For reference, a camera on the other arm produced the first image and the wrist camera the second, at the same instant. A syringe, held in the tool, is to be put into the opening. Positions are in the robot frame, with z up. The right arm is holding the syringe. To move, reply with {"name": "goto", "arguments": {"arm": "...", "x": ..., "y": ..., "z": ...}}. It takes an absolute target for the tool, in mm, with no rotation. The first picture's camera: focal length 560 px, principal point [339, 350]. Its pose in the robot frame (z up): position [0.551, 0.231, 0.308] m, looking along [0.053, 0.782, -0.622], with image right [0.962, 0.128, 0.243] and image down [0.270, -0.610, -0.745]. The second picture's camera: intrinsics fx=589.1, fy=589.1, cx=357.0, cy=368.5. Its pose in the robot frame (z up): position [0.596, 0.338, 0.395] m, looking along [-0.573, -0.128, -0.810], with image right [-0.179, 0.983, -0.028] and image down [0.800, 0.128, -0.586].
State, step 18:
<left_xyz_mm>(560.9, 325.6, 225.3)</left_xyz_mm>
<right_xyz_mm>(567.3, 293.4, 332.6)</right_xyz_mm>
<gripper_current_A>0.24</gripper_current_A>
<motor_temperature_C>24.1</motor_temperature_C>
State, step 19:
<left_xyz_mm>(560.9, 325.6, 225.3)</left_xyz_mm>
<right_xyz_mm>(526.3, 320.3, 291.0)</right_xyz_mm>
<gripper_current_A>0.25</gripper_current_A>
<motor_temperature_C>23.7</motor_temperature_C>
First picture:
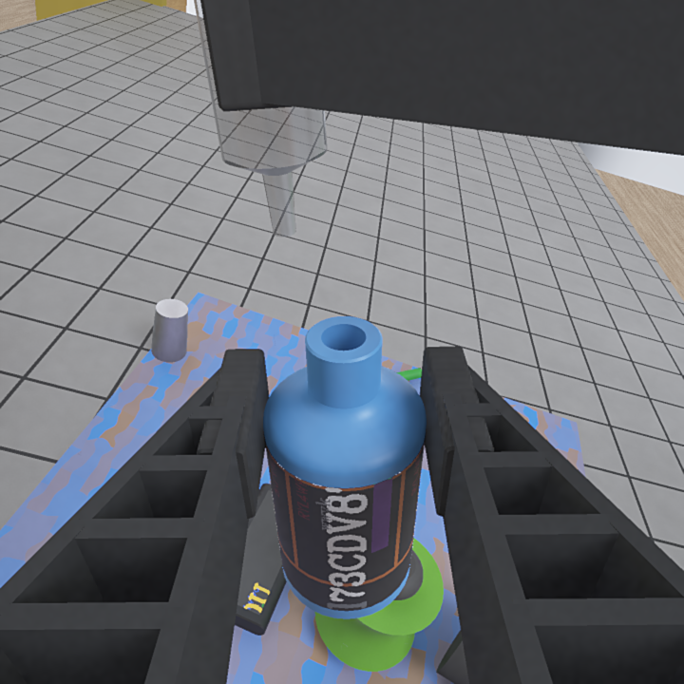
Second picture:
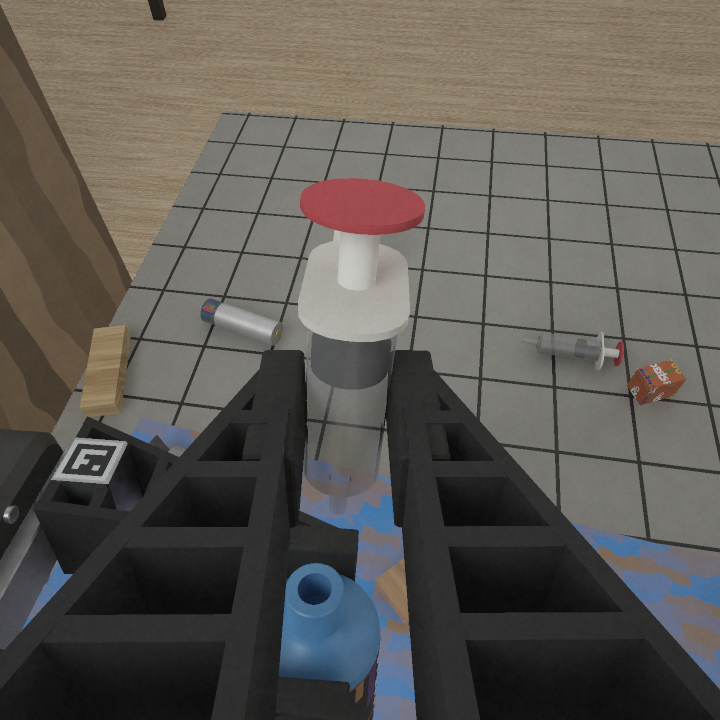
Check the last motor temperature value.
23.7 C

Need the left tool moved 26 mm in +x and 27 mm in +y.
{"name": "goto", "arguments": {"arm": "left", "x": 586.9, "y": 352.6, "z": 225.3}}

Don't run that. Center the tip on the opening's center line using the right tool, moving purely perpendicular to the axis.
{"name": "goto", "arguments": {"arm": "right", "x": 536.7, "y": 316.6, "z": 293.8}}
